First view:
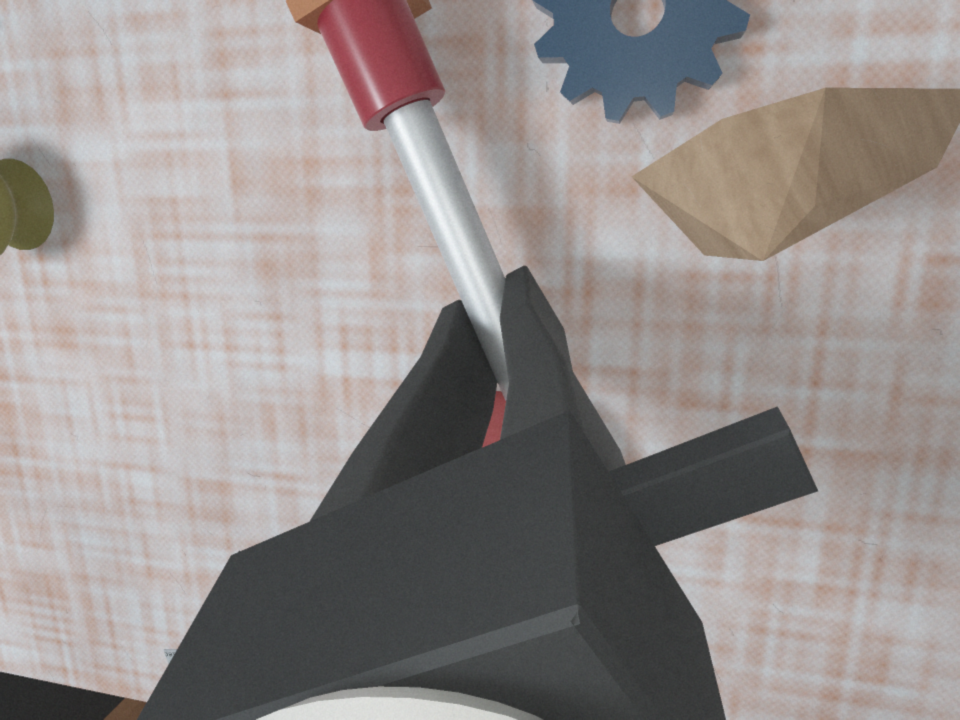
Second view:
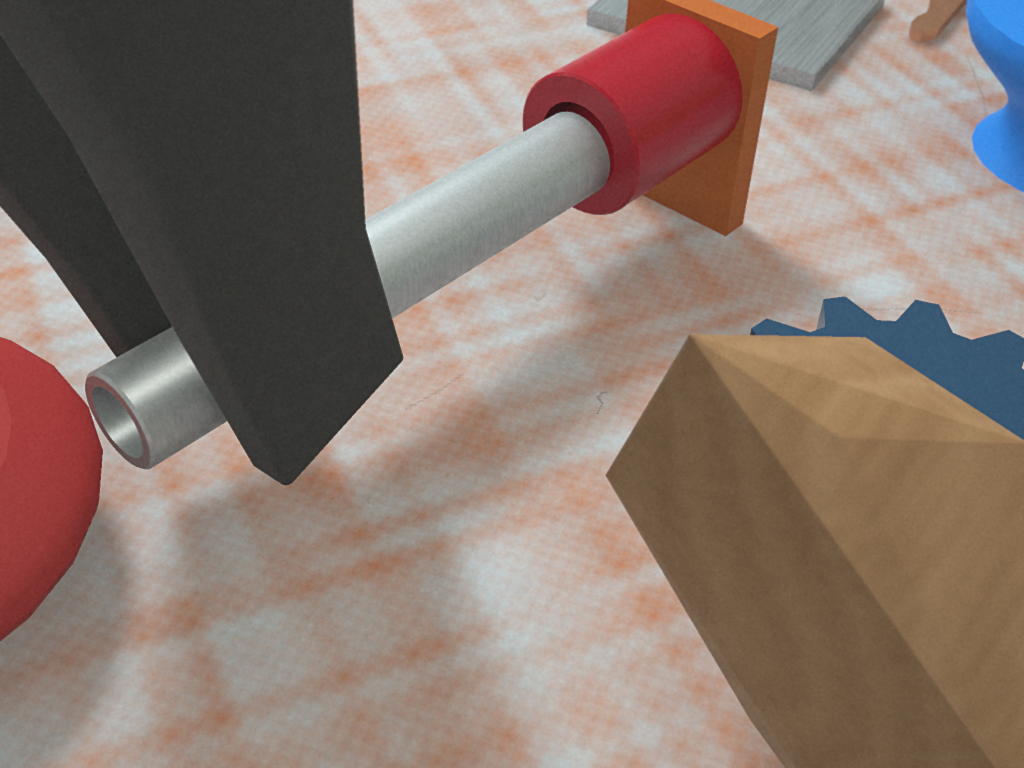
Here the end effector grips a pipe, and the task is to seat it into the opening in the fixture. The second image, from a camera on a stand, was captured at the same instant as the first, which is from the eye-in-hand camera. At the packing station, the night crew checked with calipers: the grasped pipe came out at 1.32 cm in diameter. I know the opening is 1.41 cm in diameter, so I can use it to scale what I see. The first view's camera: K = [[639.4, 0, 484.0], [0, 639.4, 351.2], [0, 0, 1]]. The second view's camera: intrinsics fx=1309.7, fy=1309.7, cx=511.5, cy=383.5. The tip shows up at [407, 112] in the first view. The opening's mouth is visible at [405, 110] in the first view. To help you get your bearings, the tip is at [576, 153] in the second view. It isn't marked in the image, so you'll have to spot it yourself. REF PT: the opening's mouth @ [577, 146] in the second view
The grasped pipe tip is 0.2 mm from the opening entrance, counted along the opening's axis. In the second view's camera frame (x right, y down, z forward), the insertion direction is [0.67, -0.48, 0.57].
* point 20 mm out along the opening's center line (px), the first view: [437, 183]
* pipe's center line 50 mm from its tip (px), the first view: [483, 290]
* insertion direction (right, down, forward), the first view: [-0.41, -0.90, -0.13]
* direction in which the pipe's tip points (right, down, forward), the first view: [-0.40, -0.91, -0.14]
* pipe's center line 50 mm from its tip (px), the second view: [327, 299]
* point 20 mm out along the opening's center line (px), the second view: [488, 200]
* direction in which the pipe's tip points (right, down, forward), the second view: [0.67, -0.48, 0.56]
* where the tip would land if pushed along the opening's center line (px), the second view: [577, 152]
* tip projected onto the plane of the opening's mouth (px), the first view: [406, 111]
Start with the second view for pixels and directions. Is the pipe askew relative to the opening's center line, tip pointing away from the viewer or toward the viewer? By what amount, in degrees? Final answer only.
0 degrees
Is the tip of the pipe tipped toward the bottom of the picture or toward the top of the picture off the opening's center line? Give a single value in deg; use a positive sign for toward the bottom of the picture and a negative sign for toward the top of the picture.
1
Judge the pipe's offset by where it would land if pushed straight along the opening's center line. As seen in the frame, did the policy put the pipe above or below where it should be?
Below
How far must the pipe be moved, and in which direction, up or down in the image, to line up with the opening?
0.8 mm up
